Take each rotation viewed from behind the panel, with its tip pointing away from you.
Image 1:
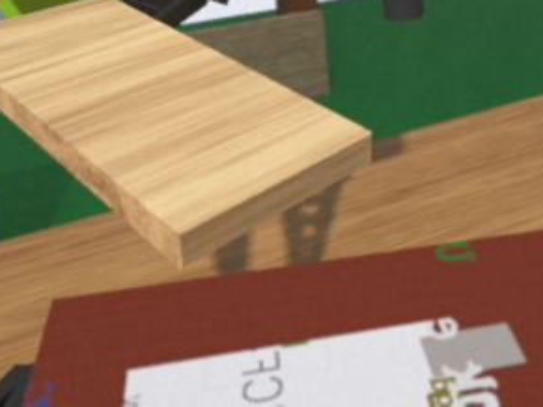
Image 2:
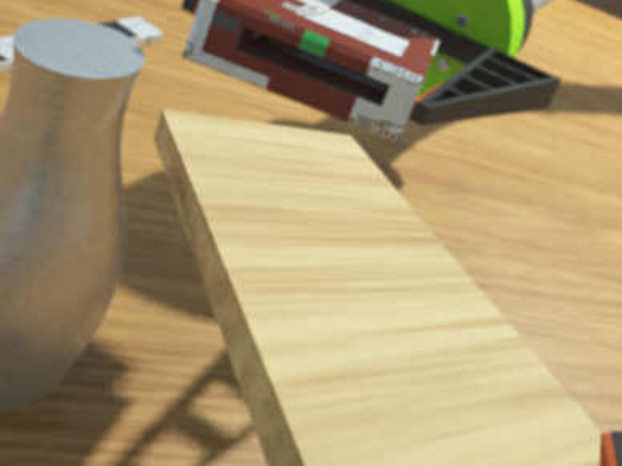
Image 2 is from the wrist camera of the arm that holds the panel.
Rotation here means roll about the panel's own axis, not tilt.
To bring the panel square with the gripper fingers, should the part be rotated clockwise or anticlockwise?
anticlockwise
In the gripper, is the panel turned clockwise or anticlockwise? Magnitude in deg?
28 deg clockwise
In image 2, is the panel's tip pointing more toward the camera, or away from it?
away
